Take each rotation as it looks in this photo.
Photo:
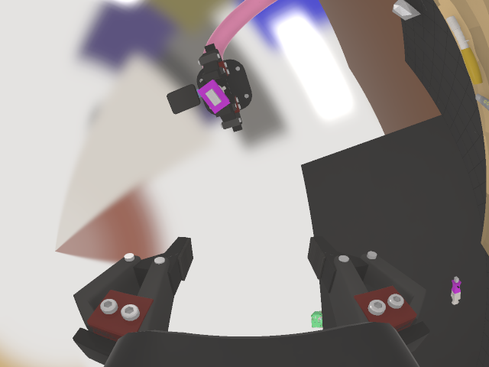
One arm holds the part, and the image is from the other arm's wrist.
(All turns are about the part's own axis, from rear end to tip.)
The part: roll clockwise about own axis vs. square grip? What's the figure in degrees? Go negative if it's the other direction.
-17
